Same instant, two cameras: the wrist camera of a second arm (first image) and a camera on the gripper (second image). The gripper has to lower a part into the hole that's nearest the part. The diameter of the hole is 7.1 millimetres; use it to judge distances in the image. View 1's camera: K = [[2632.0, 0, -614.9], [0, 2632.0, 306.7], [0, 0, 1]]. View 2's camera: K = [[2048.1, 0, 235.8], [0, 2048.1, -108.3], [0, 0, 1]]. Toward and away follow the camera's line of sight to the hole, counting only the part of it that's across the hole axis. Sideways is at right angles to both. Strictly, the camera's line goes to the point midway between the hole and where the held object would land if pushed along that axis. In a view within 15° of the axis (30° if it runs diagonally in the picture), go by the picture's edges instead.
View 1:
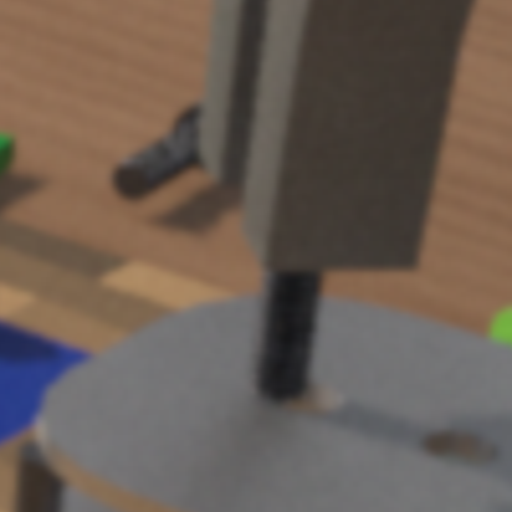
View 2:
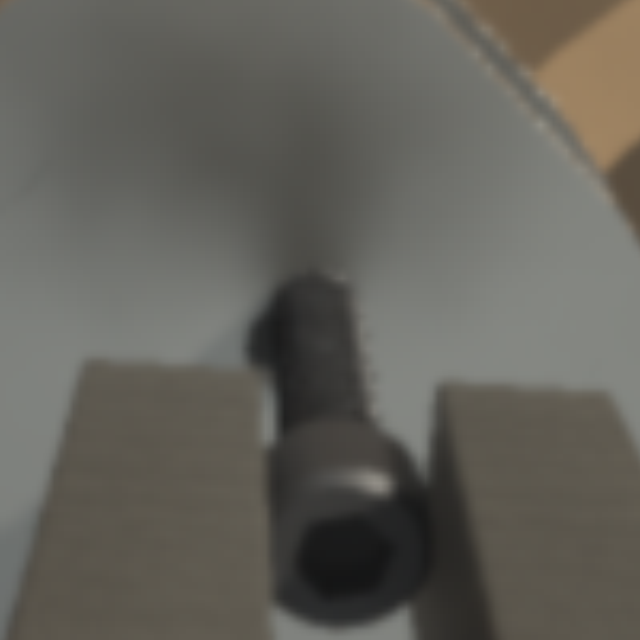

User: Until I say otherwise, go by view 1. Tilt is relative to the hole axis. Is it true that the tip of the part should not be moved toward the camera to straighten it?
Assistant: No
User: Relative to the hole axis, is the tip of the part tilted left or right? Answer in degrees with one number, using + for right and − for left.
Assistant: -0.8
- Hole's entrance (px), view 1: (305,396)
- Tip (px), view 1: (277,390)
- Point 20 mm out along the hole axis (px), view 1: (328,214)
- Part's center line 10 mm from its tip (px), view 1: (289,303)
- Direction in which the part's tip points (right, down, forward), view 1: [0.04, 0.88, 0.47]
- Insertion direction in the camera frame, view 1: [0.03, 0.91, 0.42]
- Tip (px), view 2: (315,309)
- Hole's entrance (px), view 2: (300,346)
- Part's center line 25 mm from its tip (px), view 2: (341,543)
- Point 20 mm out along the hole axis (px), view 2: (336,530)
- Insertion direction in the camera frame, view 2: [-0.07, -0.28, 0.96]
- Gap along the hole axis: 0.3 mm
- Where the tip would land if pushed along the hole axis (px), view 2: (315,307)
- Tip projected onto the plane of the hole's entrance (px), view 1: (276,393)
